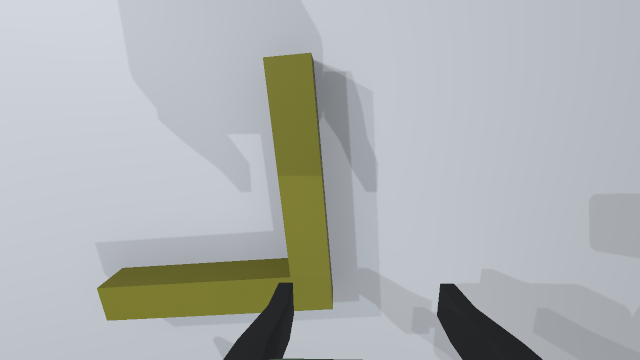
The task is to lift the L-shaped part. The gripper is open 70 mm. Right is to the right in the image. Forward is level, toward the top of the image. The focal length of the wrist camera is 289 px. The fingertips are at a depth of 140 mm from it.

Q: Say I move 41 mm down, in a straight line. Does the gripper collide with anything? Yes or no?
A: Yes

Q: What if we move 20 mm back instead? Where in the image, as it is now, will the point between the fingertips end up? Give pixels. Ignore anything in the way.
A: [363, 333]

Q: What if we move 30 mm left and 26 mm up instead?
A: [297, 341]
